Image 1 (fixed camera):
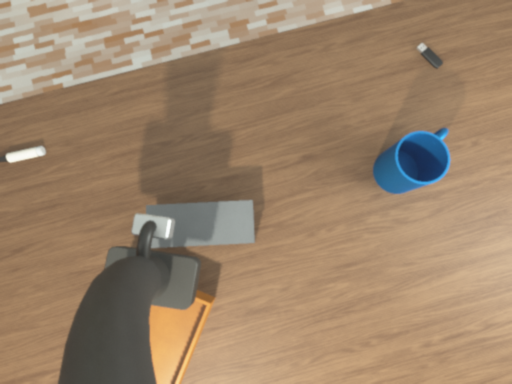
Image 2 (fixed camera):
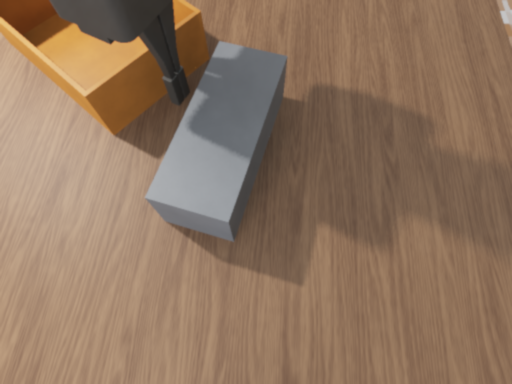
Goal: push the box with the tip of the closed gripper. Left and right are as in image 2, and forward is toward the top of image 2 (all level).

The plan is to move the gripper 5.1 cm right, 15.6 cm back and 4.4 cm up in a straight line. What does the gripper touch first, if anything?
The box
